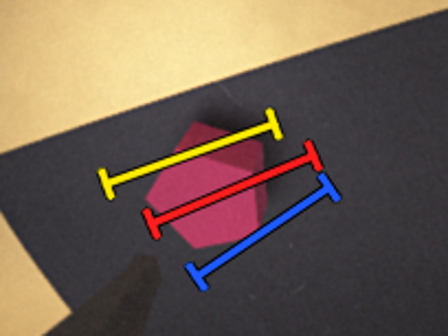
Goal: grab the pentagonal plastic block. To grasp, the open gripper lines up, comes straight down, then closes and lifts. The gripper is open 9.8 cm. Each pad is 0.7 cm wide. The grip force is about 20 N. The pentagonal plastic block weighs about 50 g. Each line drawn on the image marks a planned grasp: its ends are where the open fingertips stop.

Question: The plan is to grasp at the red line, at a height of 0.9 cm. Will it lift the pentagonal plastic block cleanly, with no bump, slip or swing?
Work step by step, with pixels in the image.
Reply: Open fingertips: [151, 223] and [313, 155]
Way in: clear.
The fingers overlap it by 1.8 cm from their tips.
Width at the pads: 4.8 cm
Once gripped, the pads press on it about 20° from head-on.
Weight: about 50 g
Center of mass: [211, 186], 0.8 cm horizontally from the middle of where it's gripped
The pads can hold that.
Answer: Yes
